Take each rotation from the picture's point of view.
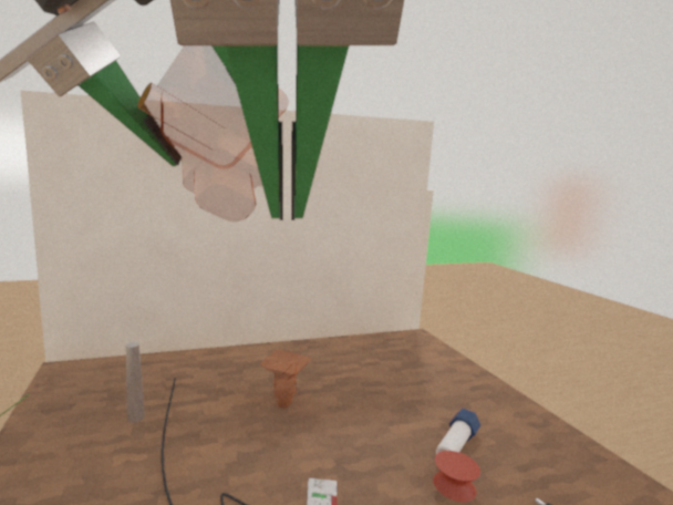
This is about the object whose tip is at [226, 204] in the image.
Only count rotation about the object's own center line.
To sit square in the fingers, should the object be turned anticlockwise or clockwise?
clockwise
